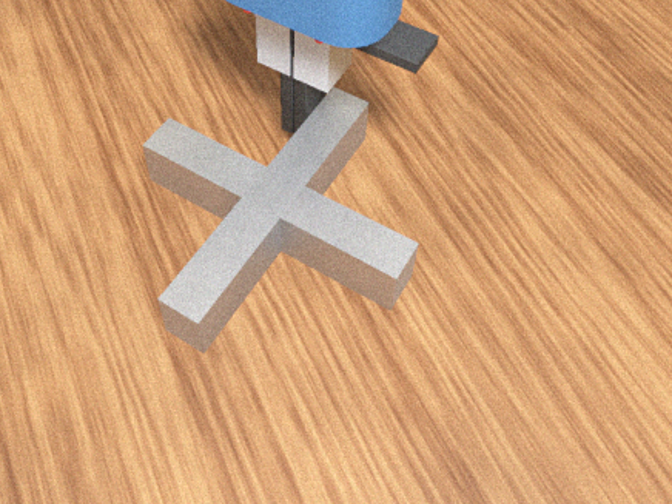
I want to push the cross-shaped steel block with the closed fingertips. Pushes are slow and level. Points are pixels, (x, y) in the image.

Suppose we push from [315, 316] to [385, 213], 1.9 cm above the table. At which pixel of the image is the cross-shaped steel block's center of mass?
[274, 209]

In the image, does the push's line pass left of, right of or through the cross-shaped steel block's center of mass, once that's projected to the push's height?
Right of it

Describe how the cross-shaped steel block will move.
It slides, and turns counterclockwise by about 30° (seen from above).
